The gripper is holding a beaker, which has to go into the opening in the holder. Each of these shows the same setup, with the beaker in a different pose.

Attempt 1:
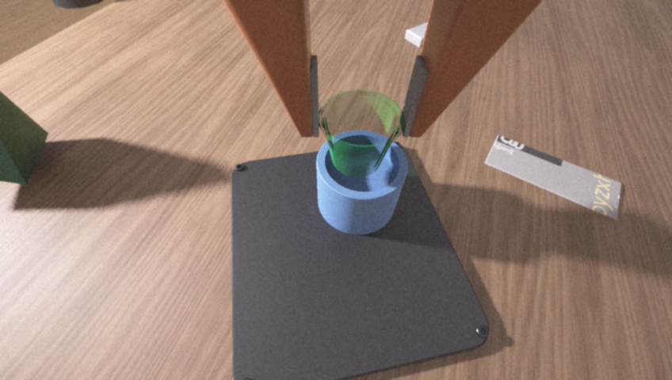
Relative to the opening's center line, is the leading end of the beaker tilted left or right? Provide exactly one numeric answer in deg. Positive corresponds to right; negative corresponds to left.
0
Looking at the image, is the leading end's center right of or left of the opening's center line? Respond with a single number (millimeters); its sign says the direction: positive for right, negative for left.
-3
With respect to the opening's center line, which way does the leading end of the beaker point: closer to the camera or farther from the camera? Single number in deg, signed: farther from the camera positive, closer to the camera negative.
0
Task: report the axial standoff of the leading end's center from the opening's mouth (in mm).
2 mm

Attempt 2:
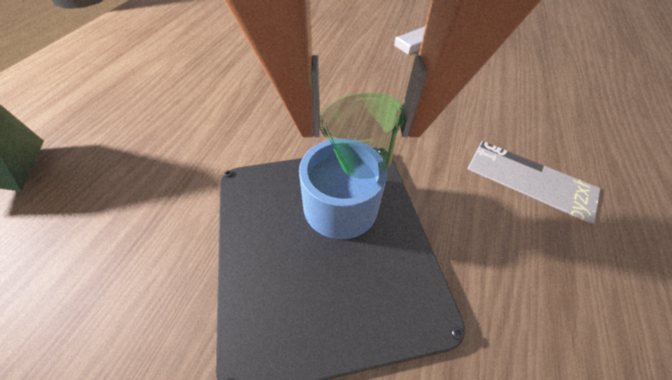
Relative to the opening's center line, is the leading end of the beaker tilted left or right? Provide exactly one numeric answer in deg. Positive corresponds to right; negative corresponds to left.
11
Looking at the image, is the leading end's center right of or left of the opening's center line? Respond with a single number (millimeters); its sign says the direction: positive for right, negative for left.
10
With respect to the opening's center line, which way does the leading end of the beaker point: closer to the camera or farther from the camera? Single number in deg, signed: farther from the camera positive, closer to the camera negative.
-5
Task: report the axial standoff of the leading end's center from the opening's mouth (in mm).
9 mm

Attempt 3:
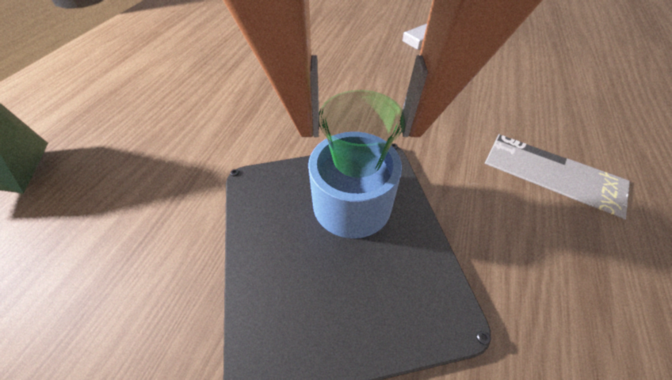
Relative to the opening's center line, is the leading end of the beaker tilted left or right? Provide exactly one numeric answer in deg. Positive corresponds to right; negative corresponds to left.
0
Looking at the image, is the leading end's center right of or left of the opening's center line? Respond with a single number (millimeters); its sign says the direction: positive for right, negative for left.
1
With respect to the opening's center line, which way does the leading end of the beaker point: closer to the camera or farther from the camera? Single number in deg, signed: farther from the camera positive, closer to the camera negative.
0
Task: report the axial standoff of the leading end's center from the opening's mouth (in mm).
0 mm

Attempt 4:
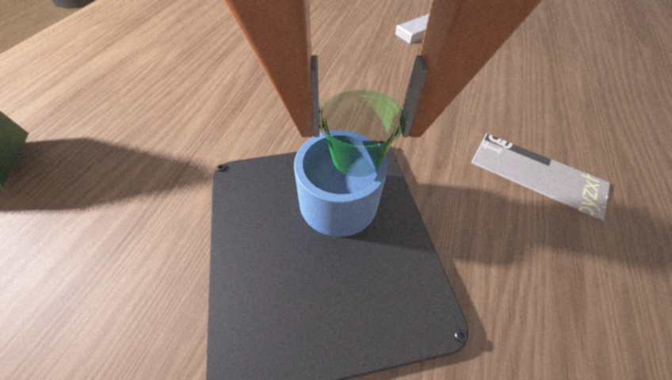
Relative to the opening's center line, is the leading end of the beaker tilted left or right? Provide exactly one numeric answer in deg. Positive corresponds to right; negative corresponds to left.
1
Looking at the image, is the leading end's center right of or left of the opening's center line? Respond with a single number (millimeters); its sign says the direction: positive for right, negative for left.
7
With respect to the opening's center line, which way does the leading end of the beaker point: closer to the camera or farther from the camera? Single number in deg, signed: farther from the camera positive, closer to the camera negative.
0
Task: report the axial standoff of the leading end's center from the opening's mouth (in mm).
0 mm

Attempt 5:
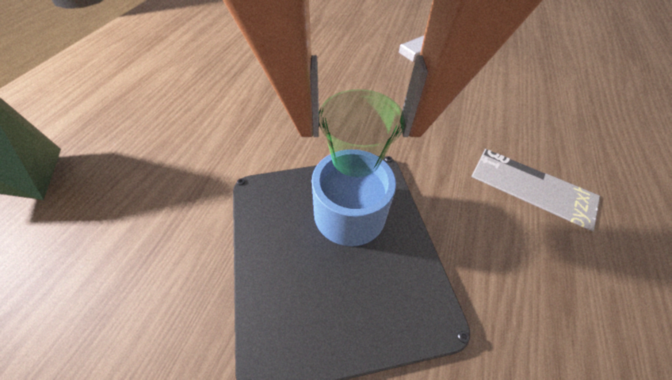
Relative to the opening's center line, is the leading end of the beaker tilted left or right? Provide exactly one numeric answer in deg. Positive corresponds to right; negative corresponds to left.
0
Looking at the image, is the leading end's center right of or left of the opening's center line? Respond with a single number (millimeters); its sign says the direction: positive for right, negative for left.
0
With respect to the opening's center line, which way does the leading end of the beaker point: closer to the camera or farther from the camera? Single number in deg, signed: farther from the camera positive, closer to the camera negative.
0
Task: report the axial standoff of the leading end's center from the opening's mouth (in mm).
16 mm

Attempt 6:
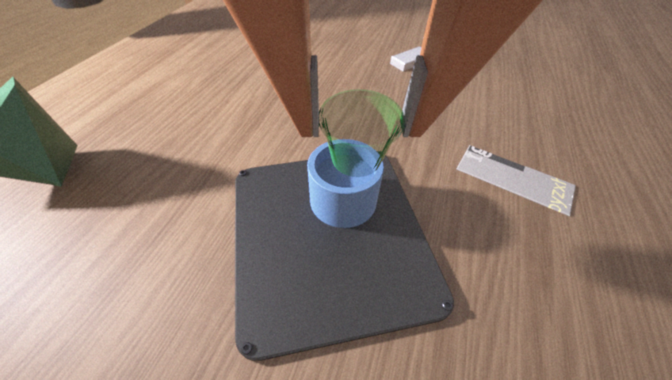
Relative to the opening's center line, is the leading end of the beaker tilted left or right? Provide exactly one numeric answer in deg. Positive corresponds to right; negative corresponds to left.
-1
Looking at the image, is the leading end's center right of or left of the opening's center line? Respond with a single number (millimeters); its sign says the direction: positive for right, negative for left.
5
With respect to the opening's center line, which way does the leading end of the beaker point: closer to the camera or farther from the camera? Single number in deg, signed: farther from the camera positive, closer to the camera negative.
4
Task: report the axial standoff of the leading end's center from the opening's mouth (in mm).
22 mm

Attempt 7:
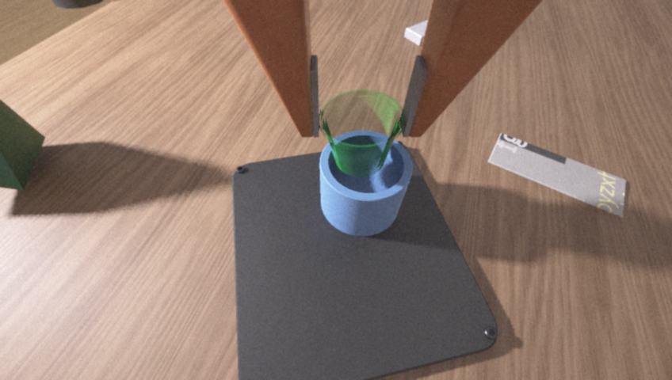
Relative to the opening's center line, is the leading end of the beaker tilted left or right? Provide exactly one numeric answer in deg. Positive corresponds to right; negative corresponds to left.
4
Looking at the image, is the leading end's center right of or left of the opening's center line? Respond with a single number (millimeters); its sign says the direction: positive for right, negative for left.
-3
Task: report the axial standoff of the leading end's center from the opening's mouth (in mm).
1 mm

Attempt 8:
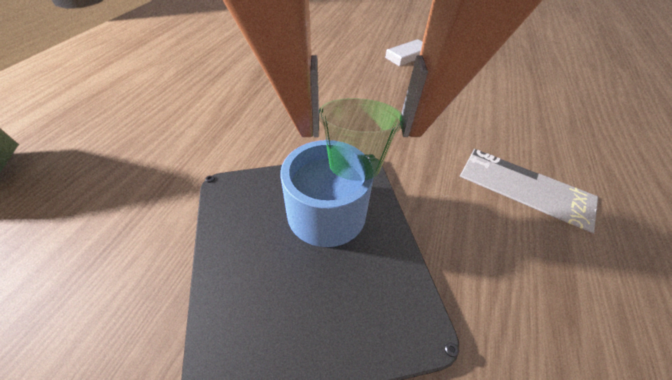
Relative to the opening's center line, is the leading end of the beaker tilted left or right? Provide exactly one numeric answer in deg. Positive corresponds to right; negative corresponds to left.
-1
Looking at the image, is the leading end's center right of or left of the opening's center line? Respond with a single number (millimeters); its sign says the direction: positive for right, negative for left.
12
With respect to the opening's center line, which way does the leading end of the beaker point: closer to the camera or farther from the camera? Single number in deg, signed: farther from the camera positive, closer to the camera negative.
-13
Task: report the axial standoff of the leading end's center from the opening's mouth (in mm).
3 mm
